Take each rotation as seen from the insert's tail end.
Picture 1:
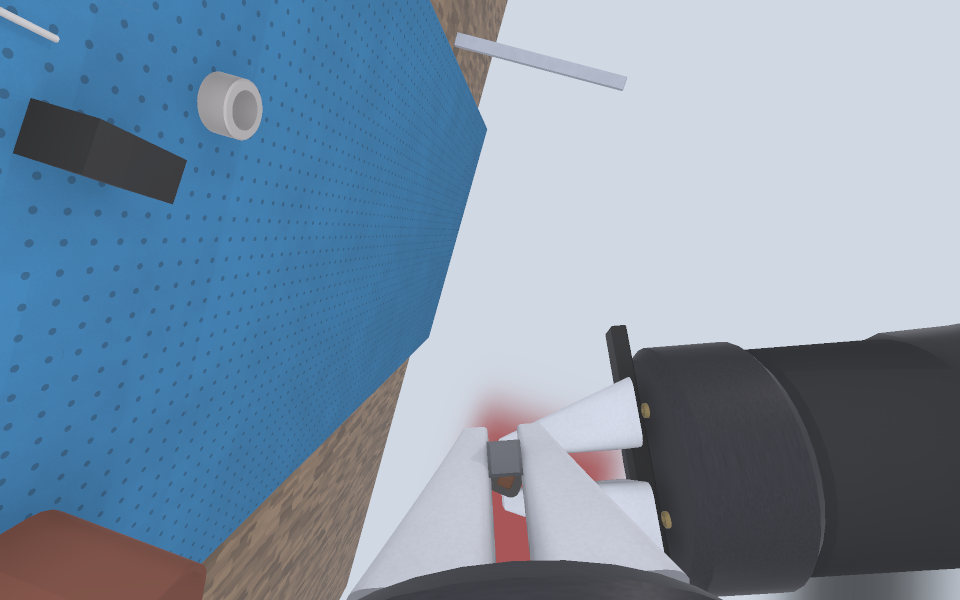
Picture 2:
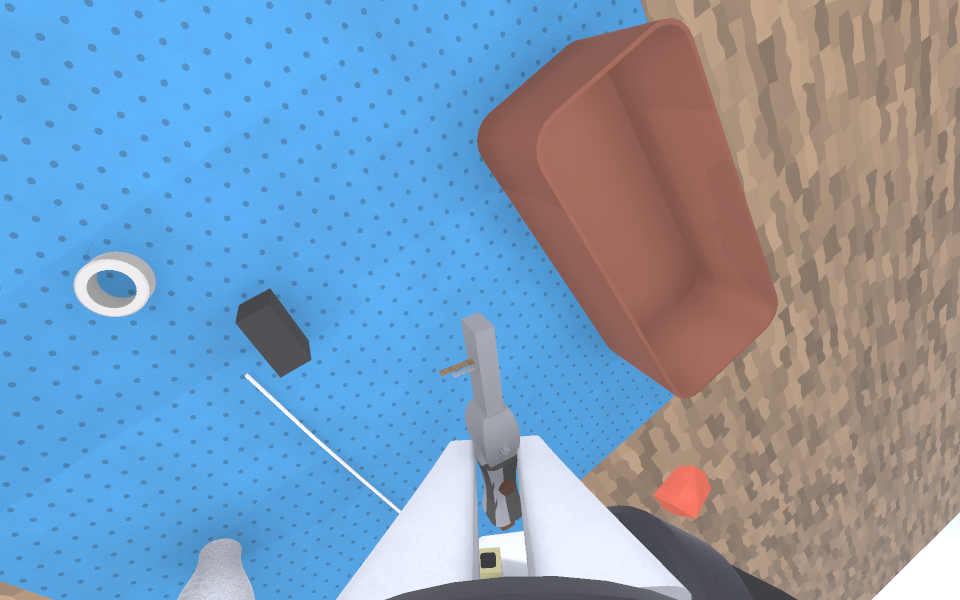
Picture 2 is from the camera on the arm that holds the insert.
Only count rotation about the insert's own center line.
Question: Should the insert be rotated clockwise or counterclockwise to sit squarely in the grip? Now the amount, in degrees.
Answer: 25.3° clockwise
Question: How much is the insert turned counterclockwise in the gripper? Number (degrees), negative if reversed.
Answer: 25.3
